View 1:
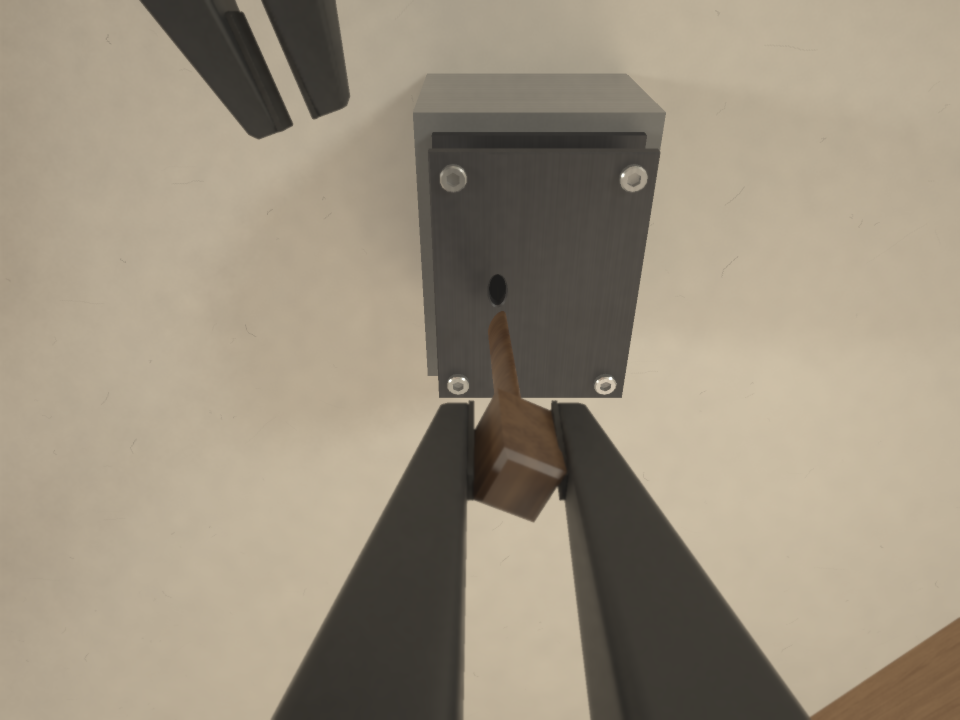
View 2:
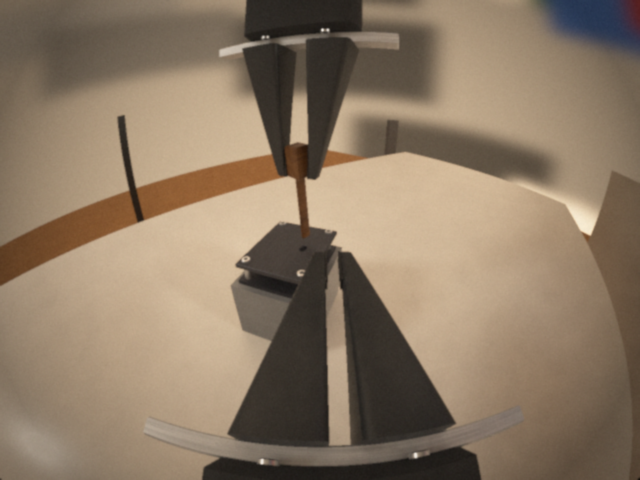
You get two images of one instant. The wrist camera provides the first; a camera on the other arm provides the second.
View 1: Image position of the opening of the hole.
(497, 291)
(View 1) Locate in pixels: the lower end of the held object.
(497, 324)
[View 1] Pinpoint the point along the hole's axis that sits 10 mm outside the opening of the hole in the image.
(498, 311)
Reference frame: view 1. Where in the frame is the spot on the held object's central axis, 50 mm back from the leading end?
(512, 433)
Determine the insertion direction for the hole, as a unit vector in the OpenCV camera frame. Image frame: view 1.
[0.00, -0.56, 0.83]
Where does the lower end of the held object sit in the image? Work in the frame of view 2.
(306, 235)
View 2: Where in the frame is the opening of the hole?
(303, 248)
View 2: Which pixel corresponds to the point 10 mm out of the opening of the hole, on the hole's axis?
(303, 236)
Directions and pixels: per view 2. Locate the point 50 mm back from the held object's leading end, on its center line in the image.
(299, 169)
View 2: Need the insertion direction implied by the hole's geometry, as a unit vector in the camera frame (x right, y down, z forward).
[-0.02, 0.87, 0.49]
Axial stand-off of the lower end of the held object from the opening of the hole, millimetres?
7.6 mm
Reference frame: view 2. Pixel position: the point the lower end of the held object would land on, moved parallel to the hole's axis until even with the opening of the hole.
(306, 244)
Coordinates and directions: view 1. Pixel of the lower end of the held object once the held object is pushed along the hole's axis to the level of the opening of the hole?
(496, 308)
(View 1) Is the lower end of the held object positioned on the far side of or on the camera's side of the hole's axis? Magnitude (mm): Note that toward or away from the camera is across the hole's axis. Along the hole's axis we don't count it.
Far side, 5.0 mm
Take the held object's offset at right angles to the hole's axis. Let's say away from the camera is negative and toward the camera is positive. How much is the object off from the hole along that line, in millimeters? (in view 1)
-5.0 mm
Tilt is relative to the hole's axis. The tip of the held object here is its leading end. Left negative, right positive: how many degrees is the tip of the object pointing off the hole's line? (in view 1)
-2.1°
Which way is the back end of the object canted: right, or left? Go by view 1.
It's canted right.
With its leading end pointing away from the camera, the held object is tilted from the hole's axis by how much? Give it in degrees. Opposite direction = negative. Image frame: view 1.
8.8
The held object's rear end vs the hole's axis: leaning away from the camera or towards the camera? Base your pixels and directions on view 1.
Towards
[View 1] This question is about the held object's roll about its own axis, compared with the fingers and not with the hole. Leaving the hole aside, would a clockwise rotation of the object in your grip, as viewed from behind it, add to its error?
Yes
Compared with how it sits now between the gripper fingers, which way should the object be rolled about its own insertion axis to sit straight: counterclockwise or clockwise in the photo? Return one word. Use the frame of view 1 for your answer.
counterclockwise
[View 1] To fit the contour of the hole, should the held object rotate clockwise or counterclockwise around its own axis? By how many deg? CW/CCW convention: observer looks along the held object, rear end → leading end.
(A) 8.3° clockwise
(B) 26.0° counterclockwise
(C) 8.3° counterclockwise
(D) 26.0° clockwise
B
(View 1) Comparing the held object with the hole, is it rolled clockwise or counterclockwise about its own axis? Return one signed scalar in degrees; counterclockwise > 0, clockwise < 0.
-26.0
